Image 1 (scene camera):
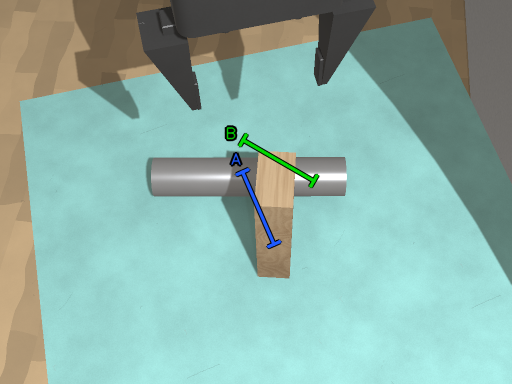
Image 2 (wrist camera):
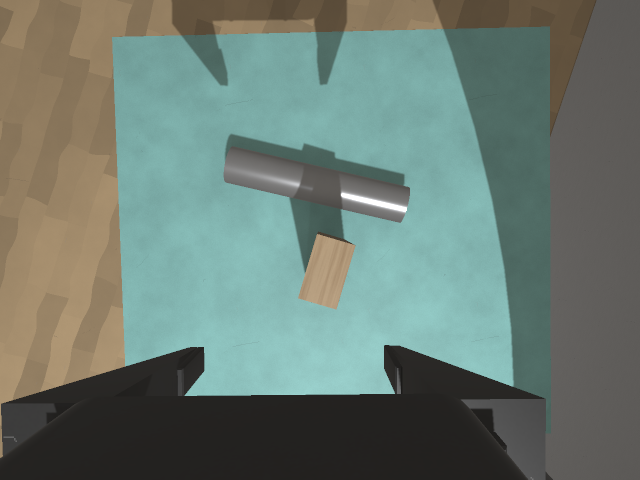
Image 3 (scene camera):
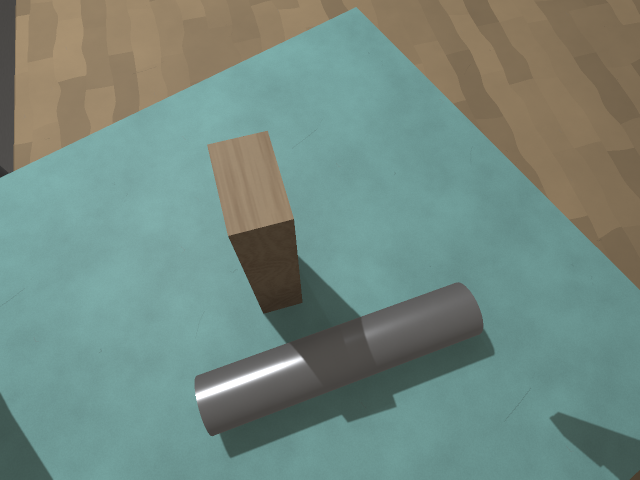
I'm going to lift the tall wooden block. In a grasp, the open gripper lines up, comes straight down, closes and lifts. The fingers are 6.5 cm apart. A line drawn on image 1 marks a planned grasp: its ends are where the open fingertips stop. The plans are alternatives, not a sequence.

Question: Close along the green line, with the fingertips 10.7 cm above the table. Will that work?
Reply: No

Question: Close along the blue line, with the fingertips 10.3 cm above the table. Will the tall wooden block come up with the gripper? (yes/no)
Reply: no
